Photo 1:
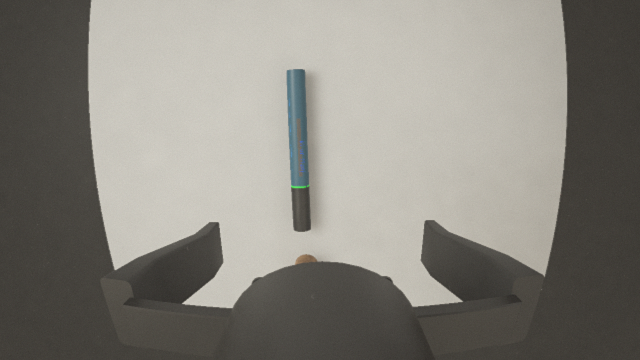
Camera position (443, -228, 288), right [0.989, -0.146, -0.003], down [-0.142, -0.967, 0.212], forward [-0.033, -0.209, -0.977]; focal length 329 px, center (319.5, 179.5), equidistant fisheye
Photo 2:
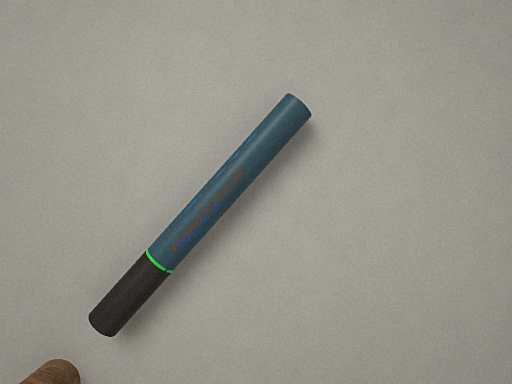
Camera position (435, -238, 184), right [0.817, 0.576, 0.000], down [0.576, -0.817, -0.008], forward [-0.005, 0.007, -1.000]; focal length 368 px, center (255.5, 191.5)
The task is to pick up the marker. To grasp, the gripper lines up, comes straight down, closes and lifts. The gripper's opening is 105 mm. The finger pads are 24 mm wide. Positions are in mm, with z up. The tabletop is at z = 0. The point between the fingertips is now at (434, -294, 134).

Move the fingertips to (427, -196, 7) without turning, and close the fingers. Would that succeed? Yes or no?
Yes

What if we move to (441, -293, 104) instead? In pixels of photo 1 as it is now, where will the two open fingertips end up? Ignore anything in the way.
(246, 221) and (419, 219)

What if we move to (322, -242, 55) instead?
(115, 158) and (232, 154)
